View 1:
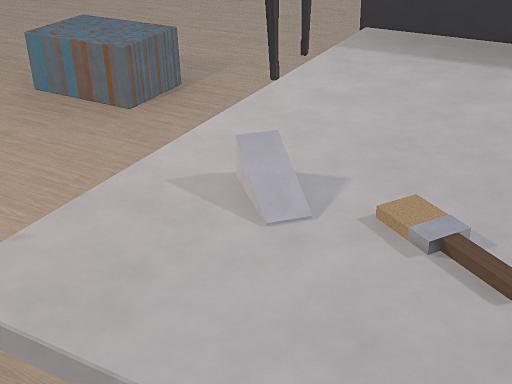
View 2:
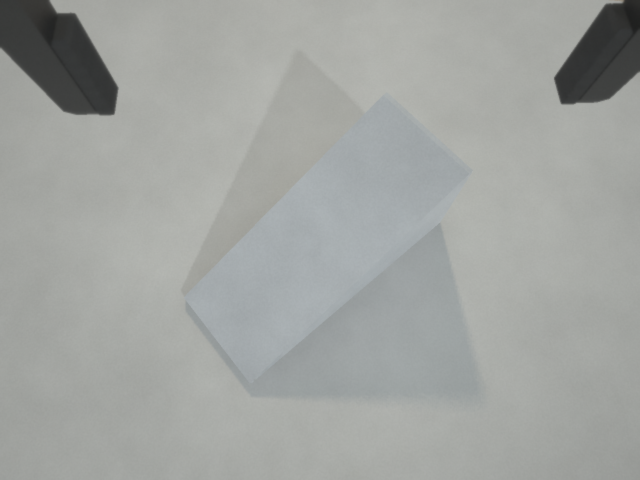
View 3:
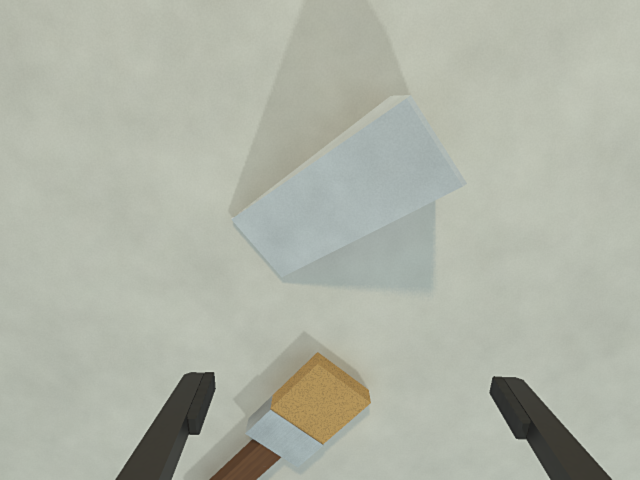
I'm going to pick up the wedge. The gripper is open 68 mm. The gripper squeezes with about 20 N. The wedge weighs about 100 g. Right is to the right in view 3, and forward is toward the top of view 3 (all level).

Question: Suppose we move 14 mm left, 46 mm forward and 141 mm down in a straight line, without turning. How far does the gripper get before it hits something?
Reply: About 97 mm
